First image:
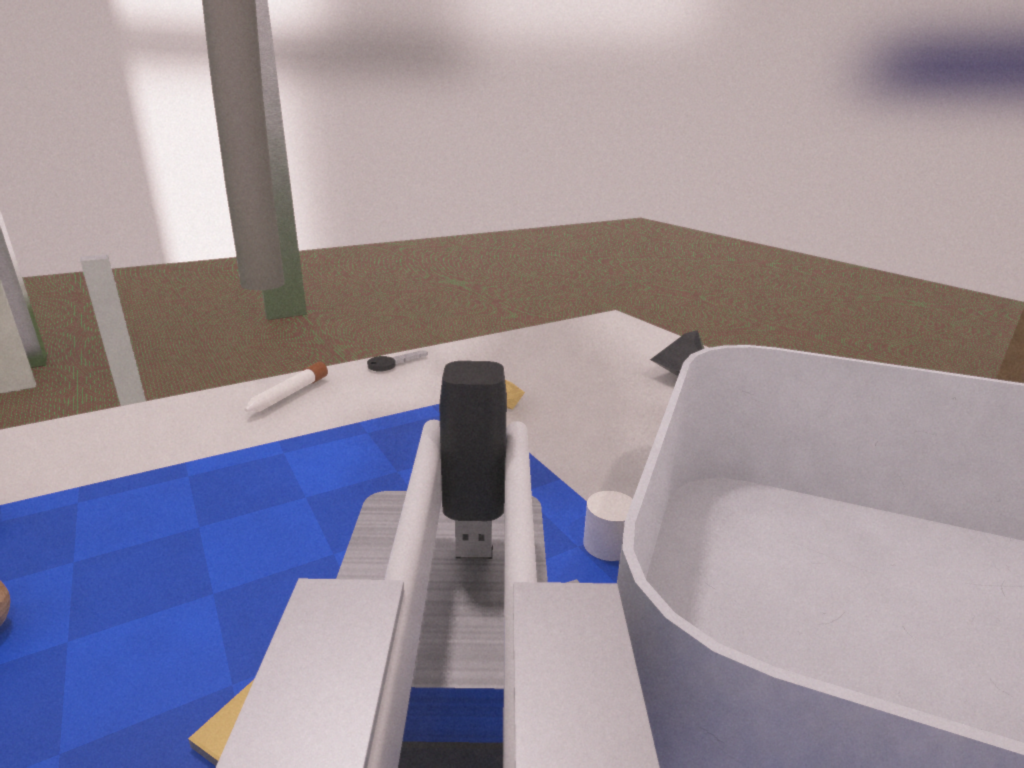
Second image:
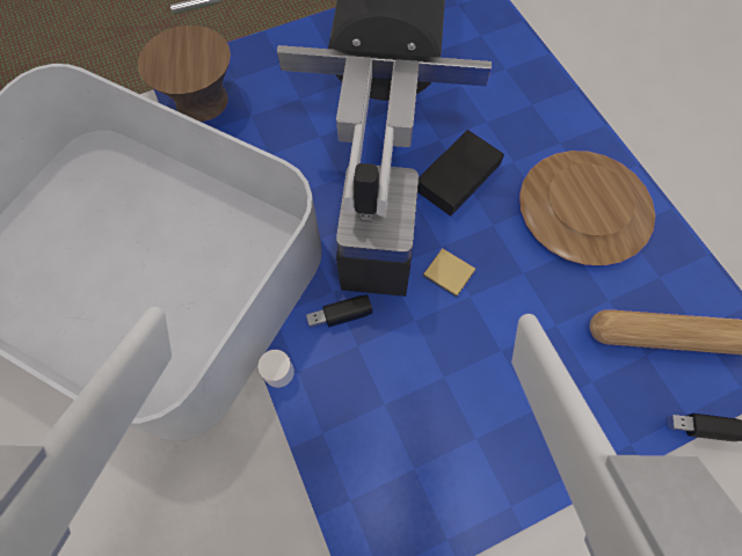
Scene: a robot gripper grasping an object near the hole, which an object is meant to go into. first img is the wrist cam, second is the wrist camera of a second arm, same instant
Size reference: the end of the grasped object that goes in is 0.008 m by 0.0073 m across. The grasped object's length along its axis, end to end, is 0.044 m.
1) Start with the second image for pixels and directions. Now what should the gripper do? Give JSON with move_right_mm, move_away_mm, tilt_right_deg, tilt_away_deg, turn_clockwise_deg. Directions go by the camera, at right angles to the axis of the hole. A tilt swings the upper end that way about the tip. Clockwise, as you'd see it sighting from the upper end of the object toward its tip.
{"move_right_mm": -0.1, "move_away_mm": 0.0, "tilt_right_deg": 0, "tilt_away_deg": 0, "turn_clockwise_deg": 0}
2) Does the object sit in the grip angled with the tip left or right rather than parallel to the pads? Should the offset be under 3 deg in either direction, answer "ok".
ok
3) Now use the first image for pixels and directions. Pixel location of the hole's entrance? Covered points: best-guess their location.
(474, 547)
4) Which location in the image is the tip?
(474, 547)
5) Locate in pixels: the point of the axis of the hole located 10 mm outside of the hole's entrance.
(474, 511)
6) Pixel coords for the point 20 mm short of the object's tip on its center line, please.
(474, 473)
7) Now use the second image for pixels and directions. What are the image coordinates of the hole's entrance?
(366, 215)
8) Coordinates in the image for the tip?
(366, 215)
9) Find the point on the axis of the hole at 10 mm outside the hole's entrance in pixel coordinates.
(366, 206)
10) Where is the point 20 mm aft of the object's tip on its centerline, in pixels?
(366, 197)
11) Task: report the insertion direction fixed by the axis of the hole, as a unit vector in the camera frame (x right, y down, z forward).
[0.00, 0.40, 0.92]
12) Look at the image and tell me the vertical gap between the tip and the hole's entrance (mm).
0.2
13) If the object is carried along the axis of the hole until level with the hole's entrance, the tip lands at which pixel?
(366, 215)
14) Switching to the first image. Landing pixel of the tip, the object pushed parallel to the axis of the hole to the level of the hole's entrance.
(474, 547)
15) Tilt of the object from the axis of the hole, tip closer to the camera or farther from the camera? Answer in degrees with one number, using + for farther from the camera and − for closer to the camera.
0
